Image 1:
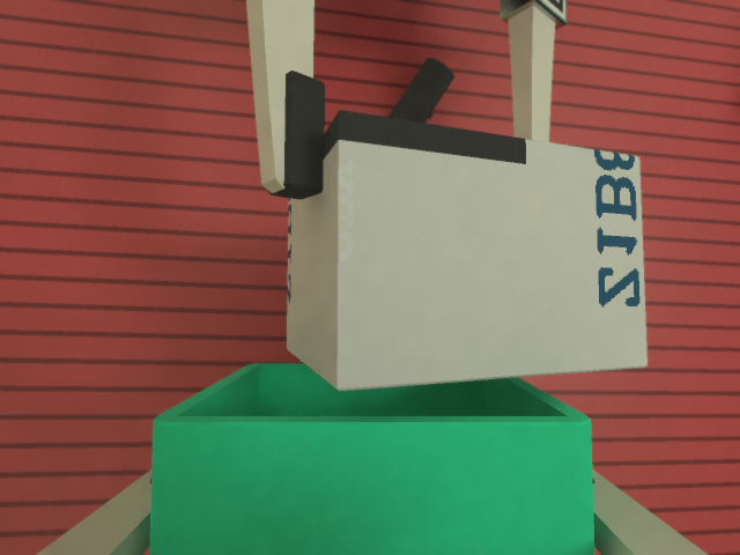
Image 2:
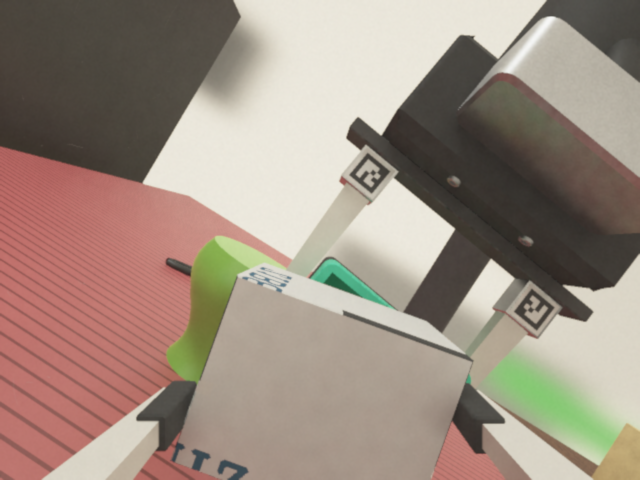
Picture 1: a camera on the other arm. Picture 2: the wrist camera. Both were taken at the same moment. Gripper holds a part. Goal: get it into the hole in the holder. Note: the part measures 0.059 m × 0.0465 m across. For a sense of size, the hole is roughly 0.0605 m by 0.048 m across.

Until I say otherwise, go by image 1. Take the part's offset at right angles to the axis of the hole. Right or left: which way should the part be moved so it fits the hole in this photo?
left

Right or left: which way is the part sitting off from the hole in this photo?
right

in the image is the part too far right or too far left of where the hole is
too far right
